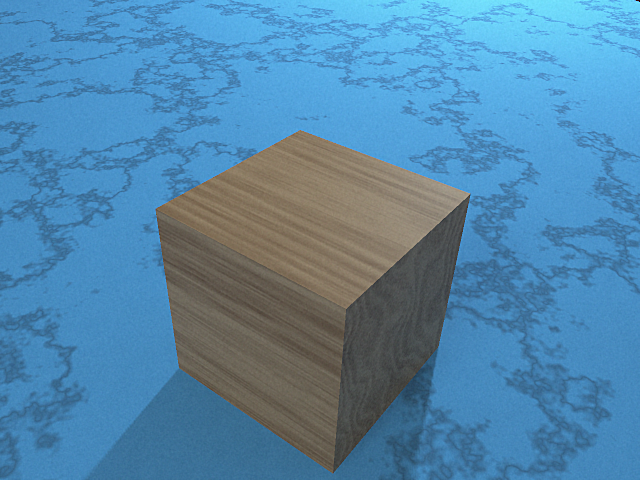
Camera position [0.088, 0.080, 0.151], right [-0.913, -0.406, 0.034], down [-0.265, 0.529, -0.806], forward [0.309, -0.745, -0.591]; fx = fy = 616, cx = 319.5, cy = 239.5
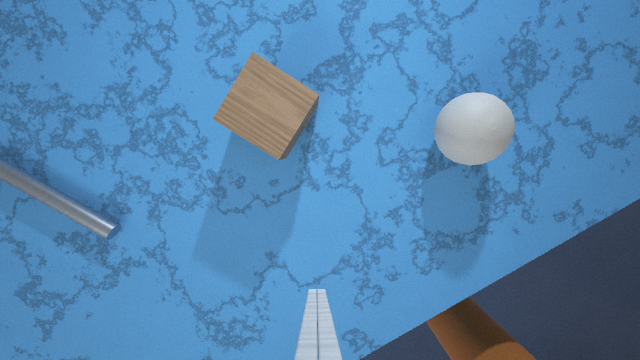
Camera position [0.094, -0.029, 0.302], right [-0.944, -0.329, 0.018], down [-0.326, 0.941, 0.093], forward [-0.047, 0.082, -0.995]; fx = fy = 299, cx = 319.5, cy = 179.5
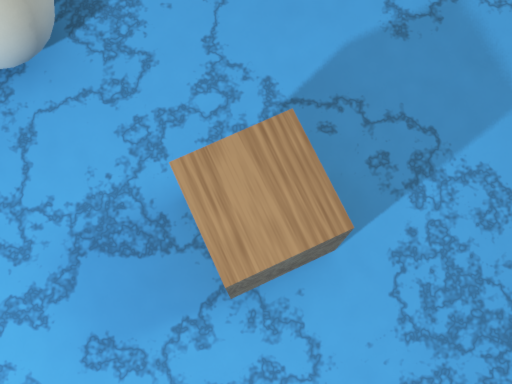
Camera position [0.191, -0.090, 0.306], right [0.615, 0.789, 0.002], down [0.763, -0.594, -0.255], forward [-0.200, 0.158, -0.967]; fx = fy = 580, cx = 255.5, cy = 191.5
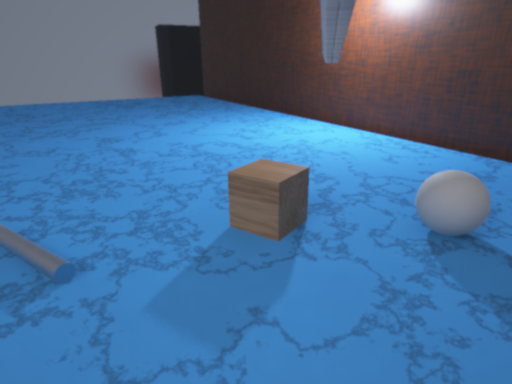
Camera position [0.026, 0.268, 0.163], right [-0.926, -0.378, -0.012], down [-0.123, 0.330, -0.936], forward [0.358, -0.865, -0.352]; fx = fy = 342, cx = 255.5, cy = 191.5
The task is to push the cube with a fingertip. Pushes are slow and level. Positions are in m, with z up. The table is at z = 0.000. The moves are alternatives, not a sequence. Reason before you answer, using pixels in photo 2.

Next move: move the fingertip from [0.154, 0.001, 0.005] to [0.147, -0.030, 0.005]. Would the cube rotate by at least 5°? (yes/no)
Center of mass: [271, 111]
Path: [247, 160] to [264, 132]
The line of the push goes through the center of mass.
That leaves almost no lever to turn it.
Answer: no

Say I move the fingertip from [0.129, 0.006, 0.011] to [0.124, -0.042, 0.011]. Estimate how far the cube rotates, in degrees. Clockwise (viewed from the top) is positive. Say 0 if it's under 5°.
Center of mass: [271, 111]
Path: [269, 173] to [290, 128]
Looking along the push, its line passes 0.019 m right of the center of mass.
Pushing on the right turns it counterclockwise.
Answer: -30

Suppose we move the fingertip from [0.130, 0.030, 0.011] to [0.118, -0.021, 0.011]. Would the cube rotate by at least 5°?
Center of mass: [271, 111]
Path: [261, 196] to [289, 151]
Looking along the push, its line passes 0.030 m right of the center of mass.
Pushing on the right turns it counterclockwise.
Answer: Yes.

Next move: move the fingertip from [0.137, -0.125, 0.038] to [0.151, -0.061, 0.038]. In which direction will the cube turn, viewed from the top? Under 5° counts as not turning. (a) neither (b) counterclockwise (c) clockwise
Center of mass: [271, 111]
Path: [304, 27] to [264, 93]
Looking along the push, its line passes 0.011 m right of the center of mass.
Pushing on the right turns it counterclockwise.
Answer: b
